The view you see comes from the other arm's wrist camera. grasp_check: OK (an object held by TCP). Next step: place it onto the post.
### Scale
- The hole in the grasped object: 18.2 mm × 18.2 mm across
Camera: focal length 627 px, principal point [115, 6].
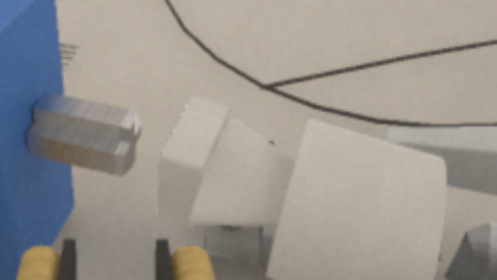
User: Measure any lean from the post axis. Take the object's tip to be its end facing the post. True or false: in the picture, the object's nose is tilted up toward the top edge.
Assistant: True

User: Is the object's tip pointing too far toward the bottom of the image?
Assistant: No

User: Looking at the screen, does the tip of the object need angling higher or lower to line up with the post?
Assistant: Lower
